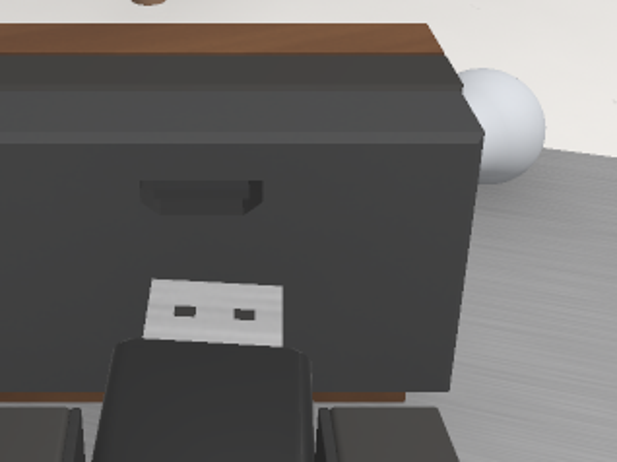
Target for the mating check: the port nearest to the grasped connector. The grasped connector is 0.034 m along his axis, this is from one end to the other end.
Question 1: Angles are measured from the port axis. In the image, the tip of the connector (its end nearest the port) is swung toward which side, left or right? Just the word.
right
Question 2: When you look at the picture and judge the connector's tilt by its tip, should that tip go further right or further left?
The tip should go further left.
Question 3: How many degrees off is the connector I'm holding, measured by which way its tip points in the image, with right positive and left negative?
5°
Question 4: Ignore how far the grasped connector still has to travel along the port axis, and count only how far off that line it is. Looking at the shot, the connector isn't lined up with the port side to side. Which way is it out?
Right
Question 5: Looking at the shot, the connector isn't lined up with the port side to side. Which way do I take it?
Left
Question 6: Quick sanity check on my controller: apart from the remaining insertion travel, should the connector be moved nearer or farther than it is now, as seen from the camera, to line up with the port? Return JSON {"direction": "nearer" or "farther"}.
{"direction": "nearer"}
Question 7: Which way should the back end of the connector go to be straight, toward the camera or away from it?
Toward the camera, by 8°.
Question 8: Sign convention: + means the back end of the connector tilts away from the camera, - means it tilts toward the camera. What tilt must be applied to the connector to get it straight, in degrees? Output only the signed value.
-8
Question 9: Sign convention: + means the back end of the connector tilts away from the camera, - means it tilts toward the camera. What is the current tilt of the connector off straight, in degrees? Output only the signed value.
+8
